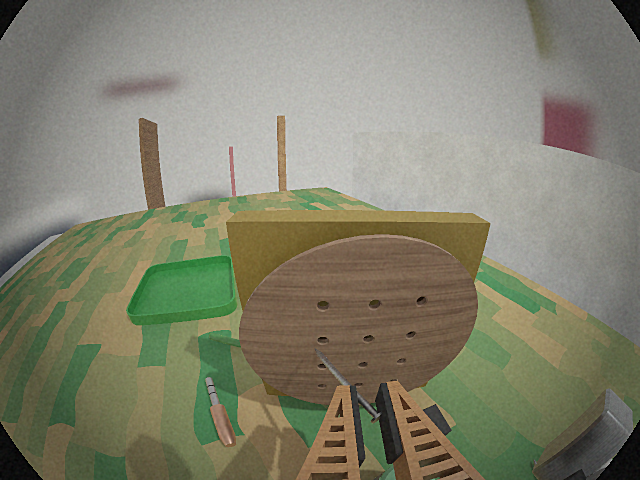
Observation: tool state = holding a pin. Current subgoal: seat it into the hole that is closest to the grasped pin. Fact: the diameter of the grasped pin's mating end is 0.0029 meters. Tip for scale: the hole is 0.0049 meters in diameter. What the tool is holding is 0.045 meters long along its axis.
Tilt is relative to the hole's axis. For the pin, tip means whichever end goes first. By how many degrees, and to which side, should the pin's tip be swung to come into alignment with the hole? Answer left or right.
32 degrees, right

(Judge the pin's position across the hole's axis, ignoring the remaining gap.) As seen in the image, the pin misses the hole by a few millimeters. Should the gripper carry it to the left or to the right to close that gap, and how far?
To the right, 3.7 mm

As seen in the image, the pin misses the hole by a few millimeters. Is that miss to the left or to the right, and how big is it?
To the left, 3.7 mm

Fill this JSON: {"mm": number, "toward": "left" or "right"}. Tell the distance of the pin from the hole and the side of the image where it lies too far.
{"mm": 3.7, "toward": "left"}

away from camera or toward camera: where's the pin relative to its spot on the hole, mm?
away from camera, 3.4 mm

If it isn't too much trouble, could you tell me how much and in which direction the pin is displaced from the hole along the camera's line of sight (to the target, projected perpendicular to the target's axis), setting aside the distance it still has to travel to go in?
3.4 mm away from the camera

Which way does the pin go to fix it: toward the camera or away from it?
Toward the camera, 3.4 mm.
